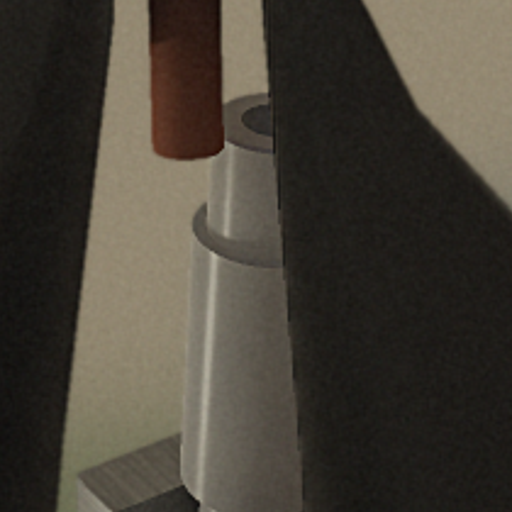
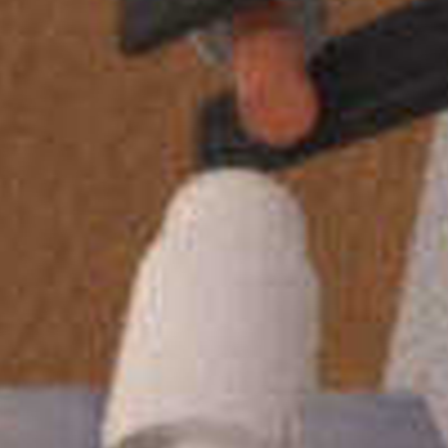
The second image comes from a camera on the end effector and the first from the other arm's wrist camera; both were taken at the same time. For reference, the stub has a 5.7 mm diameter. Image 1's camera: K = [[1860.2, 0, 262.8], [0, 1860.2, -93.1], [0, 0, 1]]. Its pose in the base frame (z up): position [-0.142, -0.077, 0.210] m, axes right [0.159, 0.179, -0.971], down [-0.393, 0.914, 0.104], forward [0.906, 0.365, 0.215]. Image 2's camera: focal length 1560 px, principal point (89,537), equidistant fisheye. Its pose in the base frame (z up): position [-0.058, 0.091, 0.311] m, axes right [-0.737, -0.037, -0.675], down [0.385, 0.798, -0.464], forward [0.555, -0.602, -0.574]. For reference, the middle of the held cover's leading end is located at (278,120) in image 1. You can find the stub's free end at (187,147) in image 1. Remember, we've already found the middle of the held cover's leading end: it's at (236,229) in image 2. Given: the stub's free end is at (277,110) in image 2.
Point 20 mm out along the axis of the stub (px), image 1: (193,375)
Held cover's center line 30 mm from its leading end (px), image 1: (258,421)
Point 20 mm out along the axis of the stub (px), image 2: (303,238)
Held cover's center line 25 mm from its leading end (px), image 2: (212,411)
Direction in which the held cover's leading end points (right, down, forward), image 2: [0.14, -0.65, 0.75]
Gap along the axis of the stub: 0.8 mm
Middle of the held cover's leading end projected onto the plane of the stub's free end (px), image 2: (235,224)
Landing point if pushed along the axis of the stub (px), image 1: (278,111)
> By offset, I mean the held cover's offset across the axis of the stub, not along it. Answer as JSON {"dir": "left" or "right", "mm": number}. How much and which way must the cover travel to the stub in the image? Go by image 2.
{"dir": "right", "mm": 4.8}
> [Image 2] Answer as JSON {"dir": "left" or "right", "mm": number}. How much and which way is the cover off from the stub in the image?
{"dir": "left", "mm": 4.8}
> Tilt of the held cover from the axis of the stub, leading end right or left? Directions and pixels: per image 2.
Right
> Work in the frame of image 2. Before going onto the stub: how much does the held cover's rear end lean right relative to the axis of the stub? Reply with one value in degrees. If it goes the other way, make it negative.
-7
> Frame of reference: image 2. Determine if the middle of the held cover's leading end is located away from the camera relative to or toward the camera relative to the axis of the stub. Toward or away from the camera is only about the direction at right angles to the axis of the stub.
Away
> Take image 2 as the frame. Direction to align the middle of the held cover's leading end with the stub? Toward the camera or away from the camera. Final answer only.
Toward
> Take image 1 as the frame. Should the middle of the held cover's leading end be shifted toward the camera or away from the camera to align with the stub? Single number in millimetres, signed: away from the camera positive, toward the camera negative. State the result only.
-7.7
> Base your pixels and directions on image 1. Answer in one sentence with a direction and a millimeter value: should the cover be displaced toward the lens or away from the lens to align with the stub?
It should be displaced 7.7 mm toward the lens.
